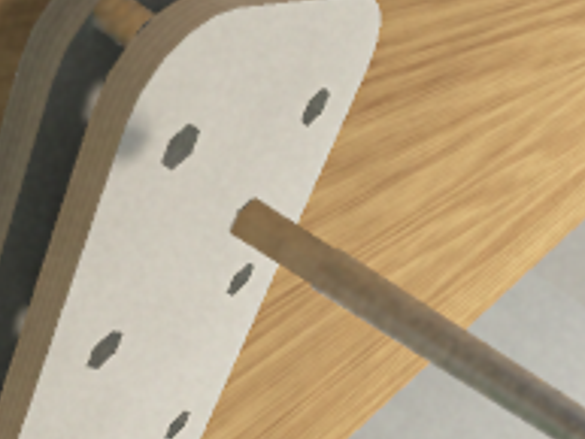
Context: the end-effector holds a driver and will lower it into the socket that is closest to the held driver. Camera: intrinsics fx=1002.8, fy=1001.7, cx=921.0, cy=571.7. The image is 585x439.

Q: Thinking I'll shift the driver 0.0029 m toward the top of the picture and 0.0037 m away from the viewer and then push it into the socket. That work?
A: Yes. It's already straight, so go ahead.
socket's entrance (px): (180, 146)
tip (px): (243, 215)
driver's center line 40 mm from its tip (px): (545, 408)
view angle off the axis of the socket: 69°
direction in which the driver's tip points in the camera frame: [-0.78, -0.52, -0.34]
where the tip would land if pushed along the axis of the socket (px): (154, 158)
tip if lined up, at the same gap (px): (266, 202)
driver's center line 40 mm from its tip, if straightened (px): (545, 408)
